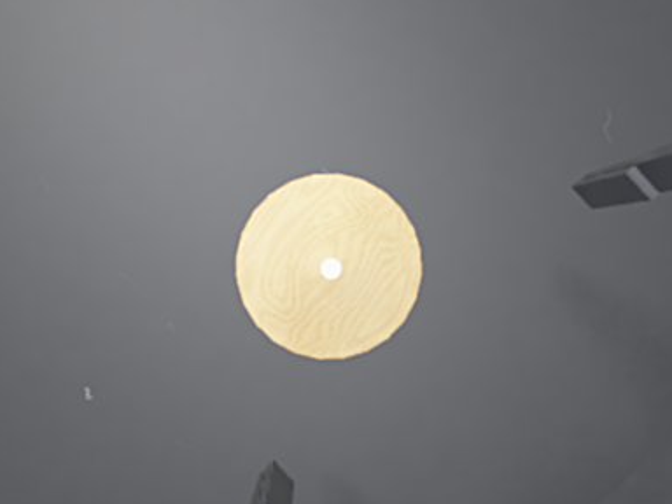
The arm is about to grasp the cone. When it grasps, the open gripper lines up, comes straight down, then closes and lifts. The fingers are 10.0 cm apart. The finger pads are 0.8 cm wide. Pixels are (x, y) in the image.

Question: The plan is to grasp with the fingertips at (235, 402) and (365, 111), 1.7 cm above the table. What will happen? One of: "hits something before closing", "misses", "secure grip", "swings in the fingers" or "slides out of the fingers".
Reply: slides out of the fingers
